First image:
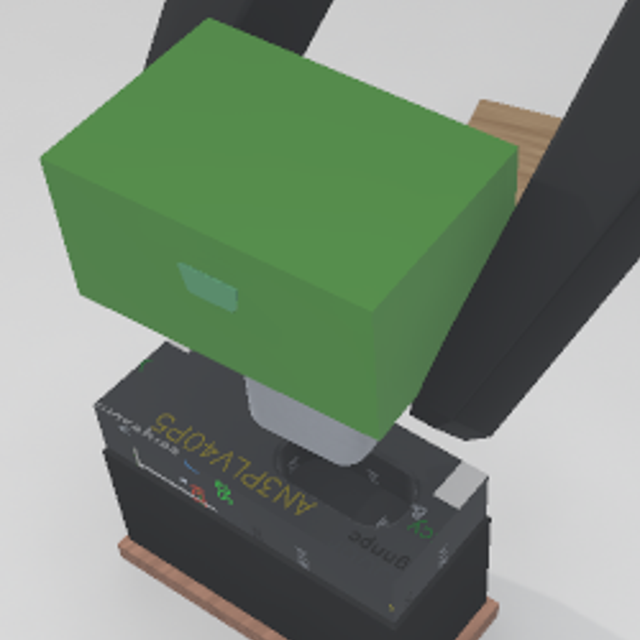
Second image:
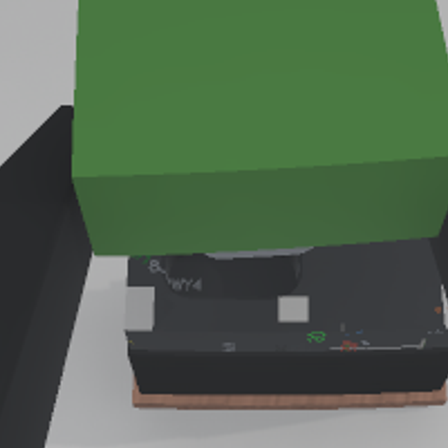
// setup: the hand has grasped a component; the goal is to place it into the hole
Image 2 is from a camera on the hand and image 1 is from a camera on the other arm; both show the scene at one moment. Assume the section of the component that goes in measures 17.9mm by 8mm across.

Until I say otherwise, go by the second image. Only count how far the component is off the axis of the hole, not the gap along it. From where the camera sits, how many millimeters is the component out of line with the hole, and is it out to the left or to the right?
4 mm, to the right

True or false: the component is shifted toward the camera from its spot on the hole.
False

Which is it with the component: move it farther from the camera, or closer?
Move it closer to the camera, 1 mm.

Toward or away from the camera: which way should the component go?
Toward the camera

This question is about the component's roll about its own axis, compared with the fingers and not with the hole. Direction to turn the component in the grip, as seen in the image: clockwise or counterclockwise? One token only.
clockwise

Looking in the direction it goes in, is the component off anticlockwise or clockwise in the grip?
anticlockwise

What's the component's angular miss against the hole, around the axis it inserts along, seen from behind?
4 degrees counterclockwise
